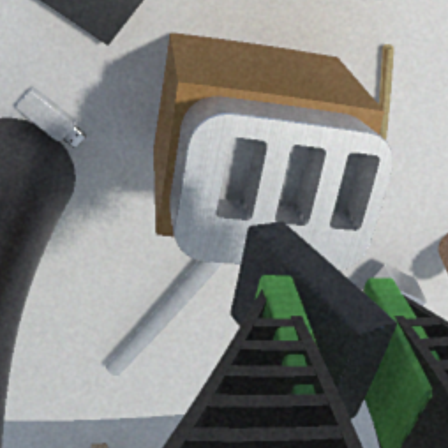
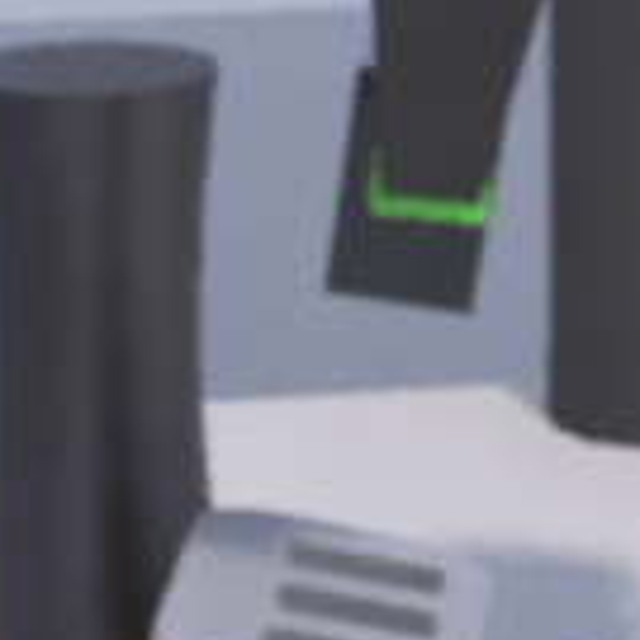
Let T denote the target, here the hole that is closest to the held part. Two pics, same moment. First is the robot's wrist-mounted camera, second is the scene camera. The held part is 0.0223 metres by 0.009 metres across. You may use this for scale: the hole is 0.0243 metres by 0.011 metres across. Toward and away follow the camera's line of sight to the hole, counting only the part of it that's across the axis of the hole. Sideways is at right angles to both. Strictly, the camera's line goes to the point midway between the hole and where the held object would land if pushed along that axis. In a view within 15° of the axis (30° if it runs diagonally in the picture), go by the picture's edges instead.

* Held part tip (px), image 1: (256, 269)
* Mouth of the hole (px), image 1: (241, 180)
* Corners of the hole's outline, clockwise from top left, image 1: (230, 136), (268, 141), (251, 220), (214, 217)
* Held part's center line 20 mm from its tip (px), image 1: (309, 327)
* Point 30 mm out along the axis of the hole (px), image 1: (265, 229)
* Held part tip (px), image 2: (399, 286)
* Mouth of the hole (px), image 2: (365, 567)
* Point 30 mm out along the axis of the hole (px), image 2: (401, 382)
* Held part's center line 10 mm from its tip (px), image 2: (408, 232)
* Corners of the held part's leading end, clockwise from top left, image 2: (328, 258), (475, 281), (472, 316), (322, 292)
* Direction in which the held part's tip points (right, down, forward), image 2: [-0.12, 0.84, 0.53]
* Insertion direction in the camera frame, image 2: [-0.17, 0.96, 0.22]
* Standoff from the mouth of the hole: 43.3 mm
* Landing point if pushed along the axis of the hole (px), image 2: (348, 554)
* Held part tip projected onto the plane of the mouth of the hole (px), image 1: (225, 188)
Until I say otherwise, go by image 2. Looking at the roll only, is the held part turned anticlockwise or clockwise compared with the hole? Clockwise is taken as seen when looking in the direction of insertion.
Anticlockwise
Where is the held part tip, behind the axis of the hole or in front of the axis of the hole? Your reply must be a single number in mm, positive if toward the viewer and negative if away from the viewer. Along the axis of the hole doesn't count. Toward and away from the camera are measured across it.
-4.2
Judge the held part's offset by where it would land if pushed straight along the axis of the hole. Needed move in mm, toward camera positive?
4.2 mm
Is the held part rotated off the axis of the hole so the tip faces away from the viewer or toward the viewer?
Away
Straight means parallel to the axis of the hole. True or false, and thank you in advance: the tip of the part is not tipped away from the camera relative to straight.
False
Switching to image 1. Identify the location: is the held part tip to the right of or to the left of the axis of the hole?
Left
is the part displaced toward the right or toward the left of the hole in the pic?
toward the left
